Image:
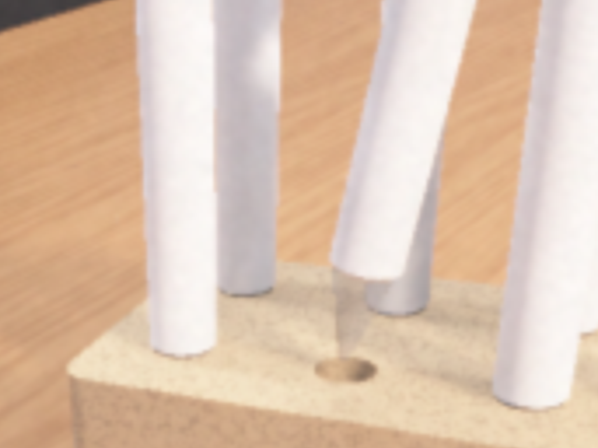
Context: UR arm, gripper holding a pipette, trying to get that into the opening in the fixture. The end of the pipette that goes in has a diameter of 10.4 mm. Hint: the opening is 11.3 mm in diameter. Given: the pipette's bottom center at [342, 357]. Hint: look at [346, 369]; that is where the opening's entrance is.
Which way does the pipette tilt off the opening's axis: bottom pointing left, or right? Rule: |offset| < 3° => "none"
Left
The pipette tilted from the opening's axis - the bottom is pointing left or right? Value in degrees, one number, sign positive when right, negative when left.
-10
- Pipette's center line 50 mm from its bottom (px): [418, 55]
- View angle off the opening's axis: 66°
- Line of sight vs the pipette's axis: 66°
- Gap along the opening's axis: 3.0 mm
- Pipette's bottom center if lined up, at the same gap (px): [347, 354]
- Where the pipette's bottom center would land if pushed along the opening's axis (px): [342, 373]
